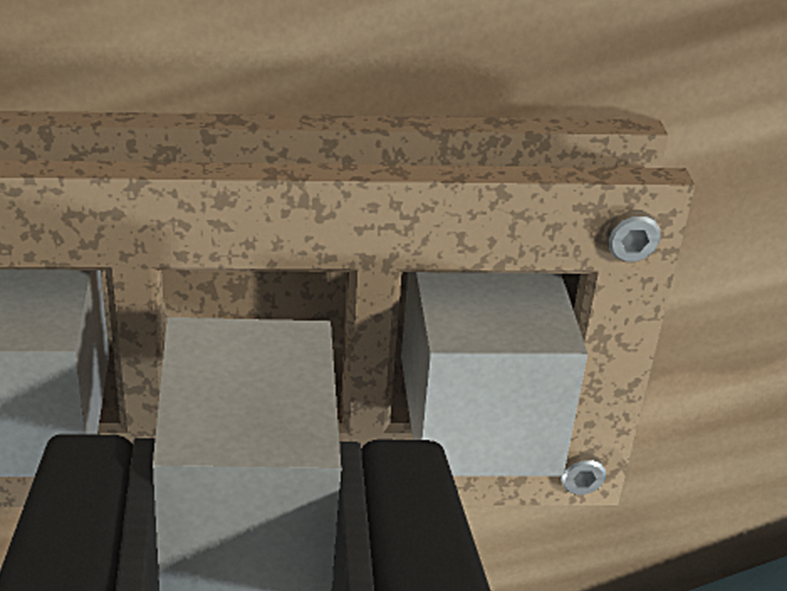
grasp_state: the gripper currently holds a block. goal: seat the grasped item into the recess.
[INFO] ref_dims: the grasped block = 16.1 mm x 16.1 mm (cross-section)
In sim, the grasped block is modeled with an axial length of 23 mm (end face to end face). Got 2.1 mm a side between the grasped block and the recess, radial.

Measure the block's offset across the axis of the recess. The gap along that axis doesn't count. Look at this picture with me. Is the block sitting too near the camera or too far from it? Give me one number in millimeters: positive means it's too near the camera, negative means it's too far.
+3.5 mm

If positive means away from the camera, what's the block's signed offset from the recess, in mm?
-3.5 mm

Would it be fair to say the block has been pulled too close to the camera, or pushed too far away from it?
pulled

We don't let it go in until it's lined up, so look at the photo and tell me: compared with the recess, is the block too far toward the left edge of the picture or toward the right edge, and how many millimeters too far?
Toward the left edge, 0.7 mm
